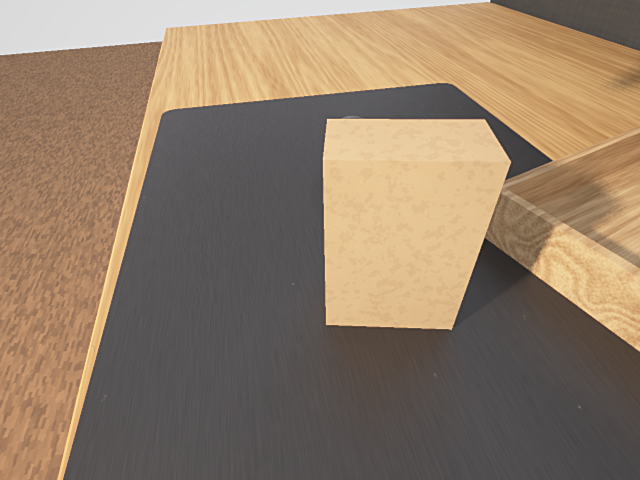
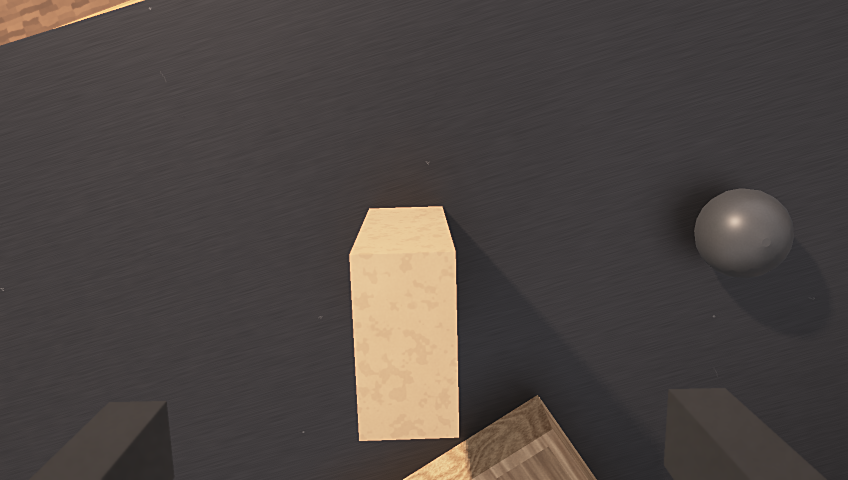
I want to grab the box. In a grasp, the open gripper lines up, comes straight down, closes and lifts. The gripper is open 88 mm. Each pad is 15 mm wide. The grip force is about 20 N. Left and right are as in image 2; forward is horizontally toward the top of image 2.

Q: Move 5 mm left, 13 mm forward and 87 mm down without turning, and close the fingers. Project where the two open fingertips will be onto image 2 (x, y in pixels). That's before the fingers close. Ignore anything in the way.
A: (255, 256) and (543, 250)

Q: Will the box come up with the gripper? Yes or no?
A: No

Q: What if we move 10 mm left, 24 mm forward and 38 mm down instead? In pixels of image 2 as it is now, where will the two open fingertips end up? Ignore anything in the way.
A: (182, 259) and (567, 251)

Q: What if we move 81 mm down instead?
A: (270, 302) and (562, 296)

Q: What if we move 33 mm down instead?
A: (224, 365) and (610, 356)

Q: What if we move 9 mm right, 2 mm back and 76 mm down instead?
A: (296, 314) and (596, 307)

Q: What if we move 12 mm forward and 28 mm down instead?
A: (214, 320) and (620, 311)

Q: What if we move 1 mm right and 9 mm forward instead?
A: (171, 387) and (671, 376)

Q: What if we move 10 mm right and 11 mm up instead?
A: (212, 469) and (751, 456)
